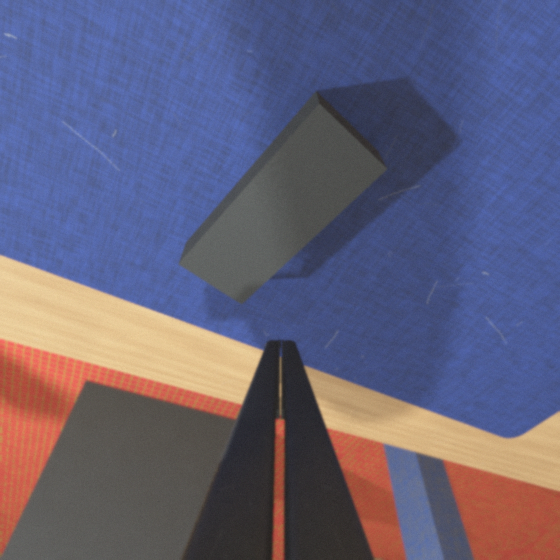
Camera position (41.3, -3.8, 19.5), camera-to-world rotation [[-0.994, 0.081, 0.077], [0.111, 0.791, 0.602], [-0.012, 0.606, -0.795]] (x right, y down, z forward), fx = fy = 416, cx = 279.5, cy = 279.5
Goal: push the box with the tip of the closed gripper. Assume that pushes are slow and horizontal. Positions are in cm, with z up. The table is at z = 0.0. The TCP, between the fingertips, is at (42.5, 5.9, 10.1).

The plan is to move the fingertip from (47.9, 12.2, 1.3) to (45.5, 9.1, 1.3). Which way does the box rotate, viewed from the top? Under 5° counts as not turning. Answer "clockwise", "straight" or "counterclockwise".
straight
